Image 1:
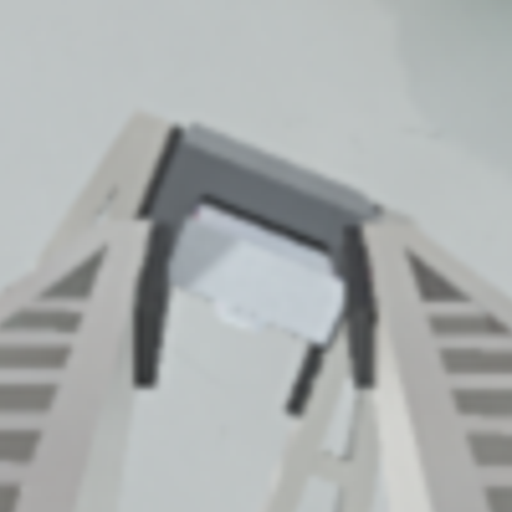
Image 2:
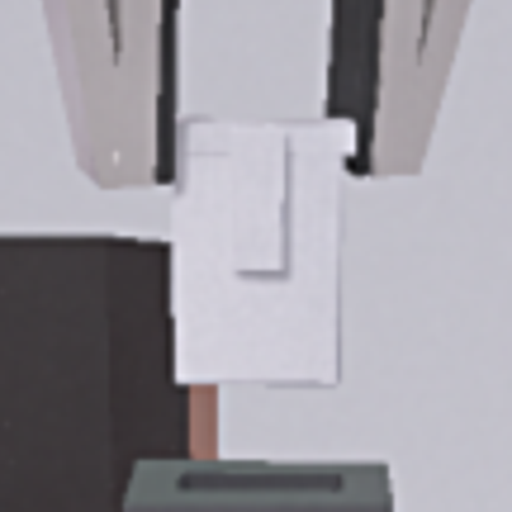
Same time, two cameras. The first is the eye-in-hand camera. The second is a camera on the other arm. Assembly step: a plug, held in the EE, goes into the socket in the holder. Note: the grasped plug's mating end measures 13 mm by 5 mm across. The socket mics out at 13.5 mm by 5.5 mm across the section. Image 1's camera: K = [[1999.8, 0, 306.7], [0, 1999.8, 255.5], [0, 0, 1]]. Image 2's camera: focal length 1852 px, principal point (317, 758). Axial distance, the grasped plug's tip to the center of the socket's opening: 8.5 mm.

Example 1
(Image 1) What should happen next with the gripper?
It's lined up and straight, so guide it straight in.
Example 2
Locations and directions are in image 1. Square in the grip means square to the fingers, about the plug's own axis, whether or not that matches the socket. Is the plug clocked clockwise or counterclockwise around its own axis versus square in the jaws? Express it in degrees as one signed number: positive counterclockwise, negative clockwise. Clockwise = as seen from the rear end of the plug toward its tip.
-22
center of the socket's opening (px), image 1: (256, 245)
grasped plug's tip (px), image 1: (255, 255)
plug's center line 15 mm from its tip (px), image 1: (256, 275)
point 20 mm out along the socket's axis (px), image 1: (257, 271)
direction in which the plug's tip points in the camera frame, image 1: [-0.03, -0.11, 0.99]
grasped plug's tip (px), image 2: (258, 379)
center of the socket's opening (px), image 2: (260, 482)
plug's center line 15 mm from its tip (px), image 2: (258, 184)
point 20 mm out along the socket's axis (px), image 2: (260, 230)
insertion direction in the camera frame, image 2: [-0.01, 0.91, 0.41]
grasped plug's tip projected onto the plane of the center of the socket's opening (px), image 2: (258, 482)
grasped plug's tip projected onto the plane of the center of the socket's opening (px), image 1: (254, 245)
